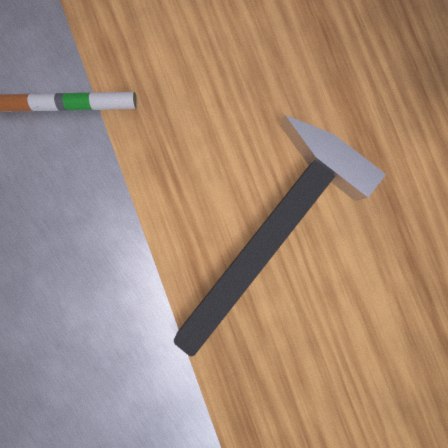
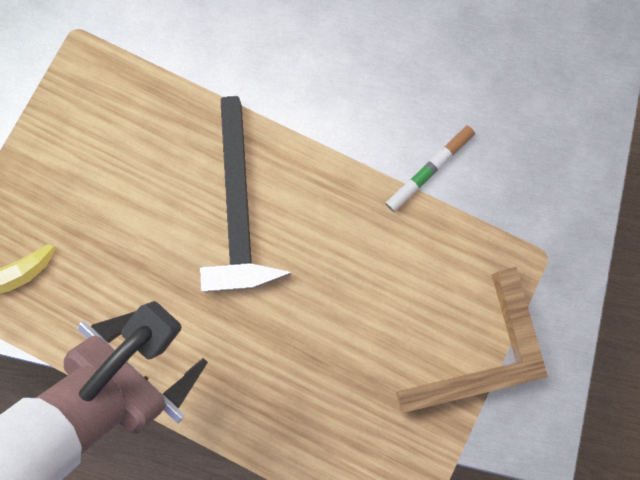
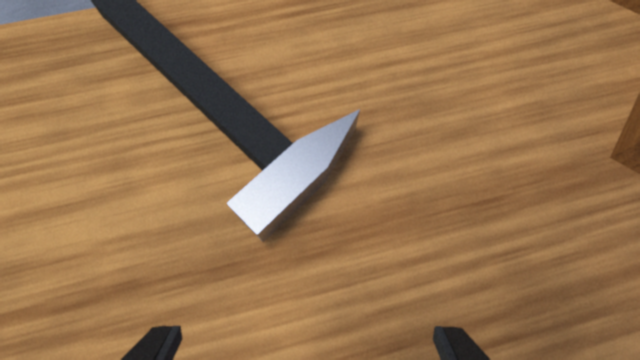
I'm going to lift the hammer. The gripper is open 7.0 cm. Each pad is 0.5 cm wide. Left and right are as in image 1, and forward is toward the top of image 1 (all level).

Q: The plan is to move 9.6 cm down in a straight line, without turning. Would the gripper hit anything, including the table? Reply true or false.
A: false
